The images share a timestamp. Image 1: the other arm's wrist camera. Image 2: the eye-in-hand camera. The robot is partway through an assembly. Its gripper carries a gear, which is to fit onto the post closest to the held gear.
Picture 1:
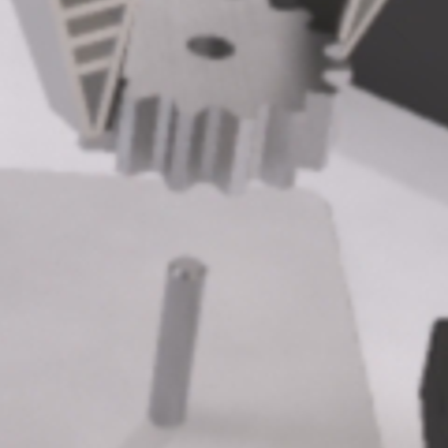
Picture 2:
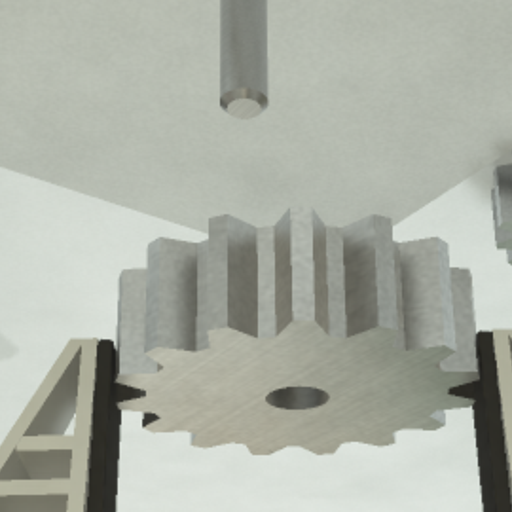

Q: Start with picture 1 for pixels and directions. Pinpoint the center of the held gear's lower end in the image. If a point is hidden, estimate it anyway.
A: (200, 122)
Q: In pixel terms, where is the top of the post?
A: (187, 263)
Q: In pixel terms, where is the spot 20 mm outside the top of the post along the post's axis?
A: (204, 145)
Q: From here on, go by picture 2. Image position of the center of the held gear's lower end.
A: (295, 298)
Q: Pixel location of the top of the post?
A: (244, 109)
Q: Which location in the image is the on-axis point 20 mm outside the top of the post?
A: (244, 257)
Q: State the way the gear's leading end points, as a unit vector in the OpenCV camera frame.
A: [-0.02, -0.94, 0.35]
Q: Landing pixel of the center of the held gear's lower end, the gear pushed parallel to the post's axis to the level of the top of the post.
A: (290, 86)
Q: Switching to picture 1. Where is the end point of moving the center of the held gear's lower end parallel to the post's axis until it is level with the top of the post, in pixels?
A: (177, 288)
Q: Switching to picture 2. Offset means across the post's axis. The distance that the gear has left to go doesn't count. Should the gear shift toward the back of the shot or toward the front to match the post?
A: Toward the back
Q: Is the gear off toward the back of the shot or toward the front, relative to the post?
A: Toward the front
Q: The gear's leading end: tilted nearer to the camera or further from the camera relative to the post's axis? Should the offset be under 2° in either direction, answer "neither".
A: neither
